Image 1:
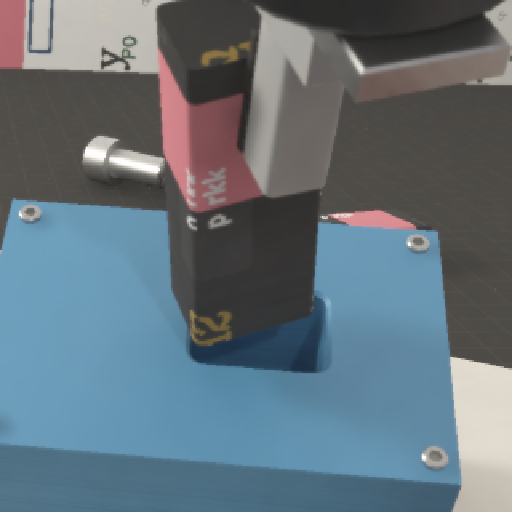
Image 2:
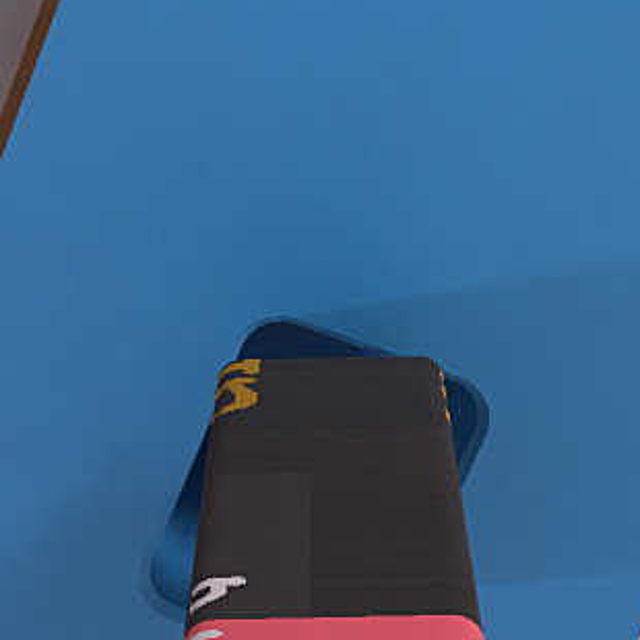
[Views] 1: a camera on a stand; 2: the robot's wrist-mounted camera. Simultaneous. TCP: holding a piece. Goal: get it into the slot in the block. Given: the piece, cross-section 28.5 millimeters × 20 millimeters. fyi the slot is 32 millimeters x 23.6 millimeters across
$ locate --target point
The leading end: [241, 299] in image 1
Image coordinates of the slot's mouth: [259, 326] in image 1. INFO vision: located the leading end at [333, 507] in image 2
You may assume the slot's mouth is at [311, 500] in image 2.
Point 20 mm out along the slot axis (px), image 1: [266, 270]
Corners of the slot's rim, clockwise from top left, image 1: [194, 282], [327, 293], [328, 372], [188, 360]
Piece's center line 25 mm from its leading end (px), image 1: [241, 227]
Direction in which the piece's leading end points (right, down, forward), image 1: [0.06, 0.67, 0.74]
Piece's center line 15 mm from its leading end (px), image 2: [334, 589]
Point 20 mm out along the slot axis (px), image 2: [312, 620]
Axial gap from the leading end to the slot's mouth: 9.3 mm
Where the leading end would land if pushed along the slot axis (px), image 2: [331, 456]
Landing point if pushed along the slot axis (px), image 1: [238, 324]
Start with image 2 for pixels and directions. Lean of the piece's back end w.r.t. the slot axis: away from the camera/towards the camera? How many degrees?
4.1° towards
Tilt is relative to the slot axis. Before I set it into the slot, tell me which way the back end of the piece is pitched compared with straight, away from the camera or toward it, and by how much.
Toward the camera by 4.1°
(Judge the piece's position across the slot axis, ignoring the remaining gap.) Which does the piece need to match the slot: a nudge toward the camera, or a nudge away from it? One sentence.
It needs a nudge away from the camera.
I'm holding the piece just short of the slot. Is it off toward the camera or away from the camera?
It's off toward the camera.
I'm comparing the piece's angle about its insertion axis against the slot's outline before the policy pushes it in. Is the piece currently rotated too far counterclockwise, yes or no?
Yes.
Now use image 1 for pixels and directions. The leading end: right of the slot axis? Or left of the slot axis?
Left
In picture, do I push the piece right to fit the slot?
Yes
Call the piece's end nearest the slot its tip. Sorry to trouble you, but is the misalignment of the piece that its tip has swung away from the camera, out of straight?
Yes
